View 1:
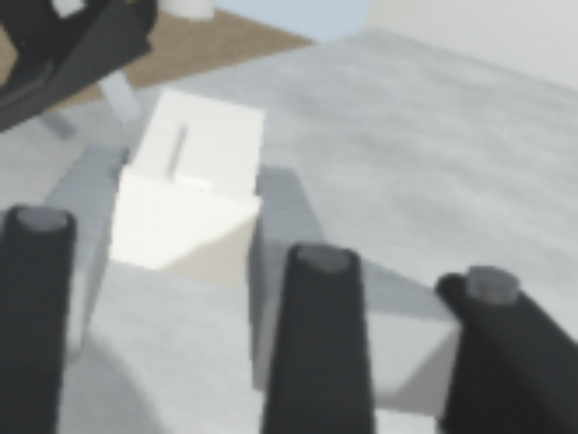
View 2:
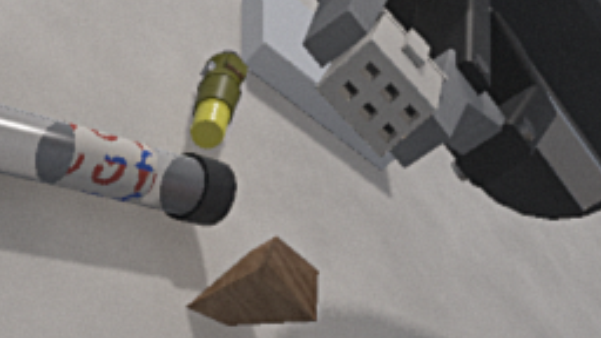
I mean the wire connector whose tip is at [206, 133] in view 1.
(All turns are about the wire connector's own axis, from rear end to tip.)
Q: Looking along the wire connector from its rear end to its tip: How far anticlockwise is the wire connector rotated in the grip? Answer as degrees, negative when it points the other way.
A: -5

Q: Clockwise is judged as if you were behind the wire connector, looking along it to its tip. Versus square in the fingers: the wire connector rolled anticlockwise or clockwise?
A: clockwise

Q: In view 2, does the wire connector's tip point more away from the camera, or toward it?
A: toward

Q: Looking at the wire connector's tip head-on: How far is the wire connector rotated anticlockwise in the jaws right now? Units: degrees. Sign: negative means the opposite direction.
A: 5

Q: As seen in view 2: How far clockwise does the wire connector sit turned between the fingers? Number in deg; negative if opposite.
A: -5
